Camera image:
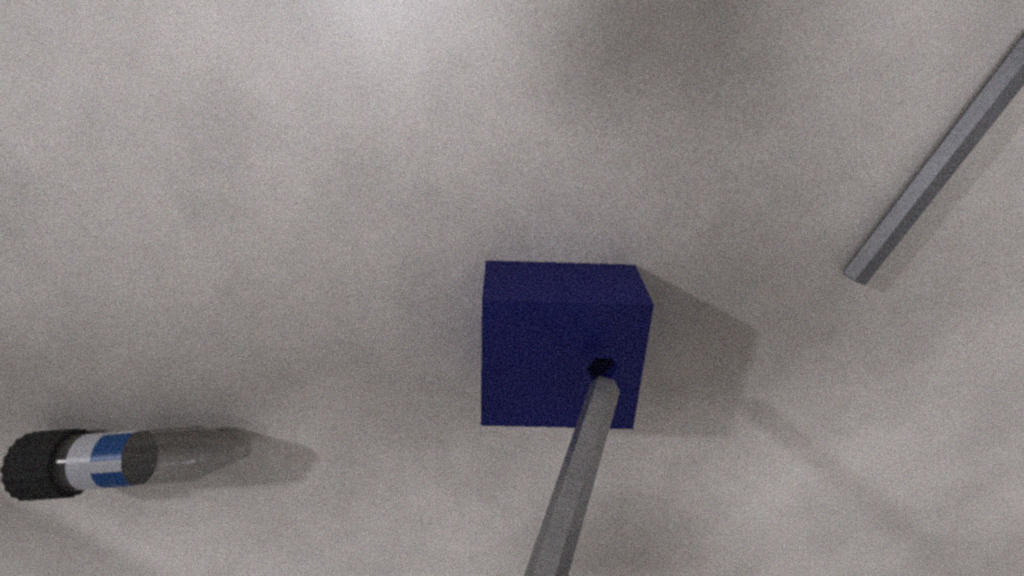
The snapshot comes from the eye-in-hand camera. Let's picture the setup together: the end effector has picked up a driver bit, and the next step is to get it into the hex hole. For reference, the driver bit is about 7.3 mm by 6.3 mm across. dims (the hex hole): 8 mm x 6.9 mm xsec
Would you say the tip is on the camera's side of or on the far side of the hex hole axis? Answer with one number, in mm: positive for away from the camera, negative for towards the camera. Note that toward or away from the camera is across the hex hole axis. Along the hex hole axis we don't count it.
-1.8
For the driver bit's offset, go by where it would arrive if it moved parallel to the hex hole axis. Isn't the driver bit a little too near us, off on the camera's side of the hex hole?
Yes
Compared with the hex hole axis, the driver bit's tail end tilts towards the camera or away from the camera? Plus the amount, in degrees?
Away, 1°
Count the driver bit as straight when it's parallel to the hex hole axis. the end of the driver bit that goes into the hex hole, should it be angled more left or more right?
left
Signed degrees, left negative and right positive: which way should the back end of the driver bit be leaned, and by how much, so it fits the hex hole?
+21°
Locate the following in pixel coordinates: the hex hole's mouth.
(602, 370)
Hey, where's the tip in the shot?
(605, 386)
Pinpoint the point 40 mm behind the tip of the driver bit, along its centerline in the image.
(561, 526)
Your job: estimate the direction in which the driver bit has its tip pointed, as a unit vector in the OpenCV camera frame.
[0.34, -0.53, 0.78]
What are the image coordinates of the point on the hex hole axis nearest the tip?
(607, 391)
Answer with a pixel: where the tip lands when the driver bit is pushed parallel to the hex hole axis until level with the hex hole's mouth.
(600, 365)
